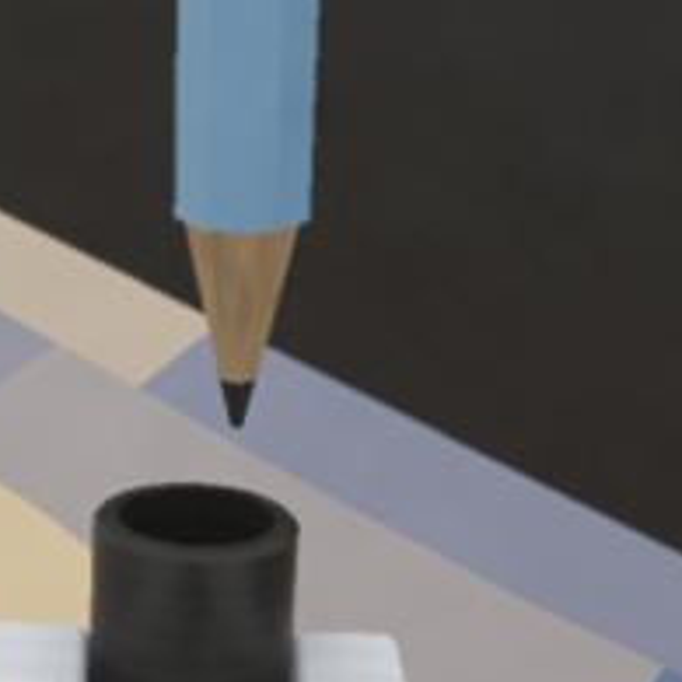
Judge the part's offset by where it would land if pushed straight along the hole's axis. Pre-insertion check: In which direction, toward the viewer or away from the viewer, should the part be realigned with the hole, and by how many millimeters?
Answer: Toward the viewer, 15.0 mm

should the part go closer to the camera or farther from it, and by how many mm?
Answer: closer to the camera, 15.0 mm

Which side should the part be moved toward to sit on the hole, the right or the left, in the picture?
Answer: left

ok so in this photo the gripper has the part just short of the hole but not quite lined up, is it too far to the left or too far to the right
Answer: too far to the right

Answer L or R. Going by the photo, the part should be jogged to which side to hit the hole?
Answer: L

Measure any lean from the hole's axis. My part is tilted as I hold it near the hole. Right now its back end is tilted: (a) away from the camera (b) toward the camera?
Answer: b

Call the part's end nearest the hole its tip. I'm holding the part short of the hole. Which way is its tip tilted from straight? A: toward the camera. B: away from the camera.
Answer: B

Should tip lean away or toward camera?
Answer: toward
